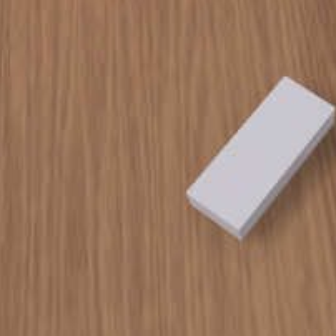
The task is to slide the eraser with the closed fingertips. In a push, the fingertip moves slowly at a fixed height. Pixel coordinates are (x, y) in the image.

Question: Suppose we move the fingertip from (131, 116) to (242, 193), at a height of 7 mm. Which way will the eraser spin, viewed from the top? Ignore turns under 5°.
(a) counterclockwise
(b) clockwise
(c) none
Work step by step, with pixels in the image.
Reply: In the image, it goes mostly right.
The center of mass is at (263, 156).
The push's line passes below the center of mass.
Pushing right, below the center of mass, turns it counterclockwise.
Answer: a
